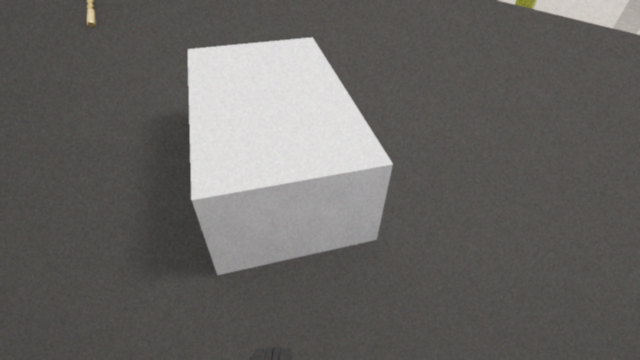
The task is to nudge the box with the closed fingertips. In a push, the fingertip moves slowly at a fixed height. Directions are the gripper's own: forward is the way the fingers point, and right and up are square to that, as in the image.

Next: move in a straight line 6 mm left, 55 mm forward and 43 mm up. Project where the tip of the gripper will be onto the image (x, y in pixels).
[274, 176]

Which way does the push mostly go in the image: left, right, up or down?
up

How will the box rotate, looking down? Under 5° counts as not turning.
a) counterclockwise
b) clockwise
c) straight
c
